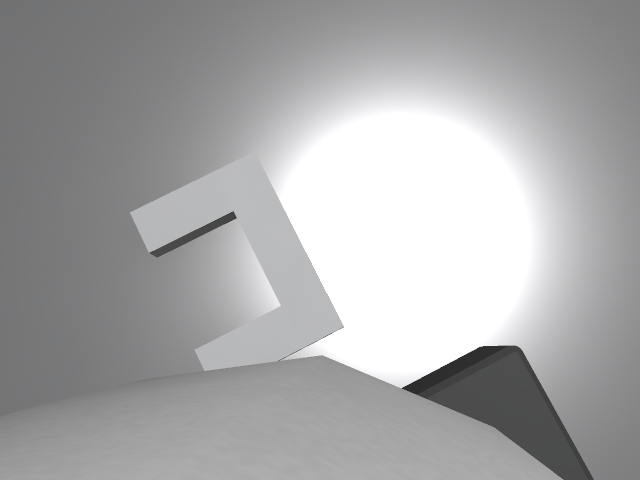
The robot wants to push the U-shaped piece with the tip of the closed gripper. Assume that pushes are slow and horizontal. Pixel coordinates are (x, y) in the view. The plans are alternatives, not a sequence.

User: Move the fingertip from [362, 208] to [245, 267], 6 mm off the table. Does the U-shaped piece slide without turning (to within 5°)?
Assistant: Yes

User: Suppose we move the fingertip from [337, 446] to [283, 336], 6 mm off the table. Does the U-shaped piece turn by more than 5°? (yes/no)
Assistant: no

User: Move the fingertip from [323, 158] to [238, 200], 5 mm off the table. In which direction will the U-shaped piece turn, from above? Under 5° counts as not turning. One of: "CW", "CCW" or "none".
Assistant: CCW

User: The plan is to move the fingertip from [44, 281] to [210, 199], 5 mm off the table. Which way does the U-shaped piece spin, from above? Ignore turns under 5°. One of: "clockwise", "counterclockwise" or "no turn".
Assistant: clockwise

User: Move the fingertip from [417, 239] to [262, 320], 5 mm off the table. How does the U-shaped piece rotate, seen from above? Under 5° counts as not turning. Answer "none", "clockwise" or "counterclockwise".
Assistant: clockwise

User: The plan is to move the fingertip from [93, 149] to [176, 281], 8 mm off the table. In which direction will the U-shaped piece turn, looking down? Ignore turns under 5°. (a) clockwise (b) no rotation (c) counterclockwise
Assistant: c

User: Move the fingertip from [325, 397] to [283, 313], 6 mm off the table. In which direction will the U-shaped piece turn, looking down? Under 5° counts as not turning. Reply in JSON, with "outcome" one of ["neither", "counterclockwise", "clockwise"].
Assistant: {"outcome": "neither"}

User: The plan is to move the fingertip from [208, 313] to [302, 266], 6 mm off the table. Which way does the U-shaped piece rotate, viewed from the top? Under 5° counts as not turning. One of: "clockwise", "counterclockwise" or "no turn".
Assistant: counterclockwise

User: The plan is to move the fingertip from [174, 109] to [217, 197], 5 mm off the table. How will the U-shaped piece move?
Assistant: It slides along with almost no turn.

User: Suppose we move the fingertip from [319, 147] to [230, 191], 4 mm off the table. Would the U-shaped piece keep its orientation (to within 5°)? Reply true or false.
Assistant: false
